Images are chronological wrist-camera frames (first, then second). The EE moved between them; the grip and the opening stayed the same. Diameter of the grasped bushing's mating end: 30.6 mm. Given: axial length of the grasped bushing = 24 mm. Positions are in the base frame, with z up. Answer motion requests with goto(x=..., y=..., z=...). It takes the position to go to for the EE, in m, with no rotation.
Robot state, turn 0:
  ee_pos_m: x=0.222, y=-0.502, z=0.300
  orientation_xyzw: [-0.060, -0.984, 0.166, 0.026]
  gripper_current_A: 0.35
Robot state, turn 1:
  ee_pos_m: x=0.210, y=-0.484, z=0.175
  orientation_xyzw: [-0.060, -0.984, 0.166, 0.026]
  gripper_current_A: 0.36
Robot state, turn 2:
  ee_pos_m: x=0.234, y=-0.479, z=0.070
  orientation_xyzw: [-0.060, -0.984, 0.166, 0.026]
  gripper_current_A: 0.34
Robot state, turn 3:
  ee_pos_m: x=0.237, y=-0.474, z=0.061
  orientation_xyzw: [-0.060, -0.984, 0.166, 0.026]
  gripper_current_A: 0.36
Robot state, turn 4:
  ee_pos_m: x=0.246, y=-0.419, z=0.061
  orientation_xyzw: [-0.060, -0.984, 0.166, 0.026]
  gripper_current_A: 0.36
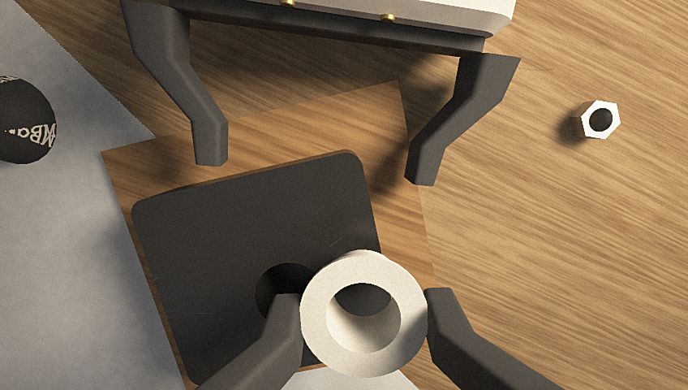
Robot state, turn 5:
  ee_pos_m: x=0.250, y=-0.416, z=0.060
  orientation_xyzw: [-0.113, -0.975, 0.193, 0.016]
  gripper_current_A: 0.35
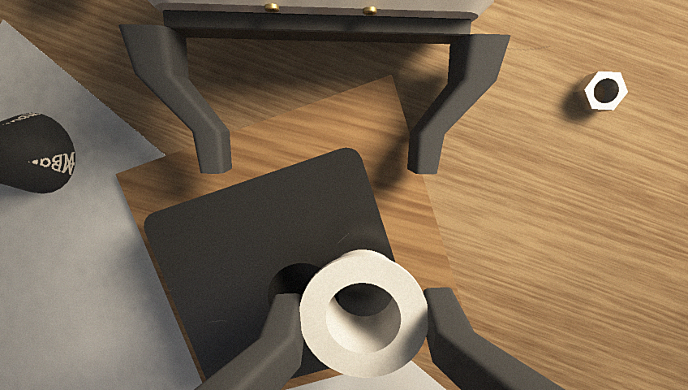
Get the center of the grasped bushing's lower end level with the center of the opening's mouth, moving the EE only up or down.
goto(x=0.250, y=-0.416, z=0.051)
